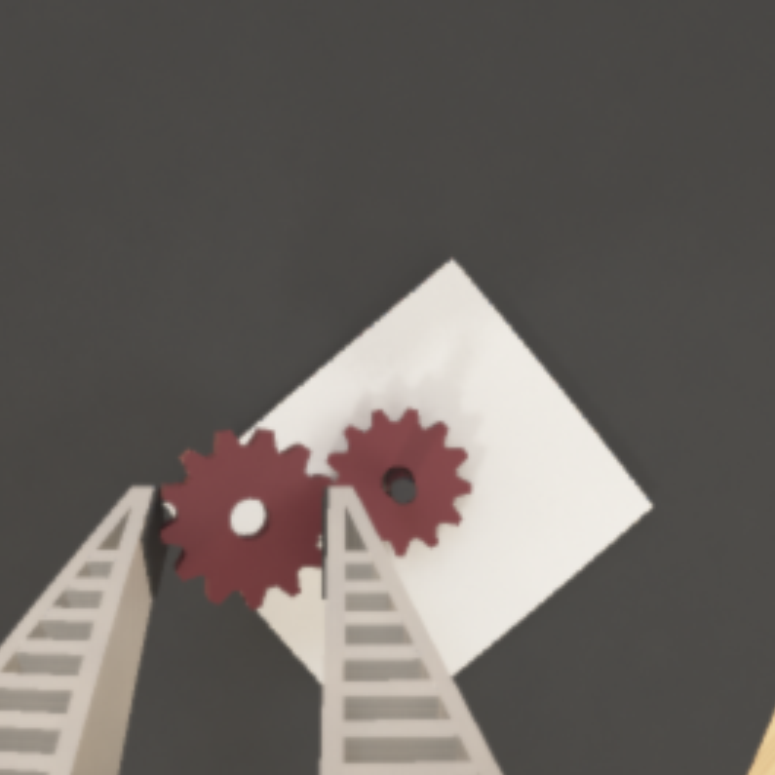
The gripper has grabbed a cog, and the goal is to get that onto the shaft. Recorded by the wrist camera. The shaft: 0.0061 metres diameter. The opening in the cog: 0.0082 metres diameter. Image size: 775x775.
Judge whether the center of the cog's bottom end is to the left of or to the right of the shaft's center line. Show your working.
Leading end at (245, 515), shaft at (403, 491)
Gap along the axis ≈ 12.2 mm
Pushed straight on, it lands at (251, 508)
Its miss has a component of 152.9 px left
Scale that way ≈ 4.51 px/mm
Offset = 152.9 / 4.51 = 33.9 mm
Answer: Left
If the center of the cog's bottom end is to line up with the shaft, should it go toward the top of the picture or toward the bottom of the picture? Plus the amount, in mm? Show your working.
Leading end at (245, 515), shaft at (403, 491)
Gap along the axis ≈ 12.2 mm
Pushed straight on, it lands at (251, 508)
Its miss has a component of 17.4 px toward the bottom of the picture
Scale that way ≈ 4.49 px/mm
Offset = 17.4 / 4.49 = 3.9 mm
Answer: 3.9 mm up
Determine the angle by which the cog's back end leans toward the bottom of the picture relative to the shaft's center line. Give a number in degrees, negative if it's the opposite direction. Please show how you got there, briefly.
Leading end at (245, 515)
10 mm back along its center line: (252, 520)
If it were straight, that would be at (239, 520)
The difference has a component of 0.0 px toward the top of the picture
At about 4.98 px/mm, that's 0.0 / 4.98 = 0.0 mm
Its back end leans asin(0.0 / 10) = 0° that way
Answer: 0
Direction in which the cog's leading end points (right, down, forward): [-0.26, -0.10, 0.96]
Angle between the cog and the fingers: 34°
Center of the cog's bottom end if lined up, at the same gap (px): (407, 496)
